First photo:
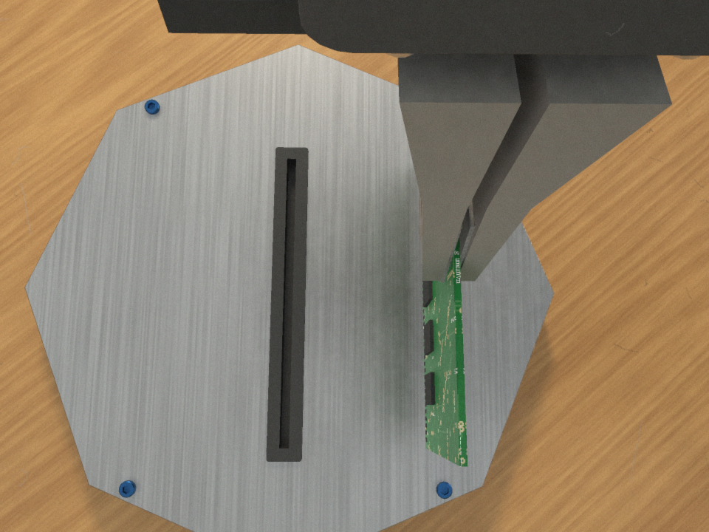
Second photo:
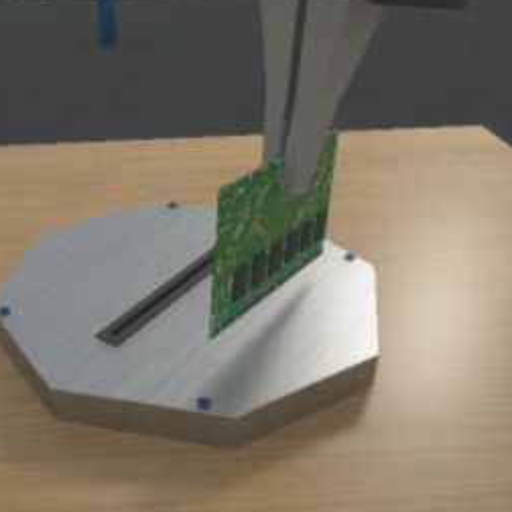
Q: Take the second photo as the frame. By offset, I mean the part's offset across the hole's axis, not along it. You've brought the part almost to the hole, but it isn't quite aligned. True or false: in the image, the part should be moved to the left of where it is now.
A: True
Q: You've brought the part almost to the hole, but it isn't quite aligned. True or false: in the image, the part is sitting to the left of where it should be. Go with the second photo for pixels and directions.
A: False
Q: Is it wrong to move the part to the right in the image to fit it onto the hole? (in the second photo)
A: Yes
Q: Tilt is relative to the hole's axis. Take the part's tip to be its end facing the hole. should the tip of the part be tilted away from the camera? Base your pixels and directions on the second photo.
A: yes
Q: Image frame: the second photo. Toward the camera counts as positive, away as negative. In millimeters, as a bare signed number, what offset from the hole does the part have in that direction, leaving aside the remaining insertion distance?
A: 20.3
